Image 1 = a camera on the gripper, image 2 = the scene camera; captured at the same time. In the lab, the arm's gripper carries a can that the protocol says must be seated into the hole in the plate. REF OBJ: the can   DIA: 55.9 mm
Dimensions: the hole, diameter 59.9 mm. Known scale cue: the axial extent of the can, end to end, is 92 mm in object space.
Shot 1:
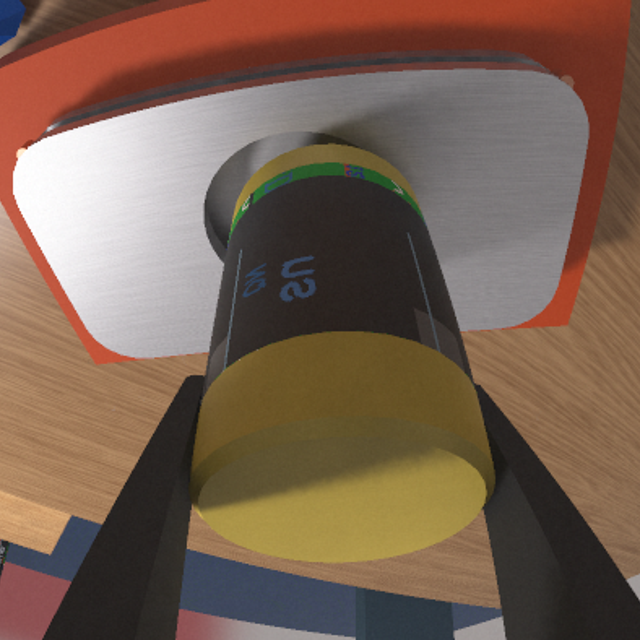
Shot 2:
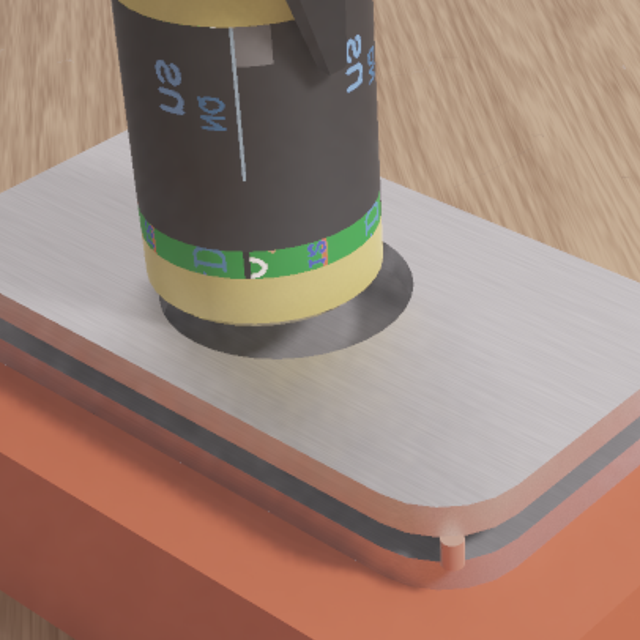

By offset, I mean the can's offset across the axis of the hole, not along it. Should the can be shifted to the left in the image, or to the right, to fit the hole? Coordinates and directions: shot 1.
It should be shifted to the left.
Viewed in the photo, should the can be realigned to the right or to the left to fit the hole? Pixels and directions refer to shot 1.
Left
